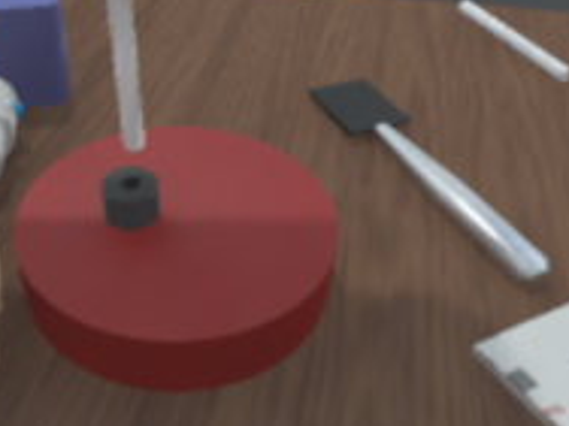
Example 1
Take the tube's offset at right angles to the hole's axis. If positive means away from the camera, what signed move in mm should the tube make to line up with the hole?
-6.5 mm

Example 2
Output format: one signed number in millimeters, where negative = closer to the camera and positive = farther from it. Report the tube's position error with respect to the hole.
6.5

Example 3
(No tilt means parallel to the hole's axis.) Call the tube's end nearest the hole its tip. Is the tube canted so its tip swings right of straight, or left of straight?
Right

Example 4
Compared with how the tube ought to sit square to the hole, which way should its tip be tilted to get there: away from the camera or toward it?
Toward it

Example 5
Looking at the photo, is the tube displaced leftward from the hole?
No

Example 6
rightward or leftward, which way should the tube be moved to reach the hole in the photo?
leftward

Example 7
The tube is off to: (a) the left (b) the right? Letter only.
b
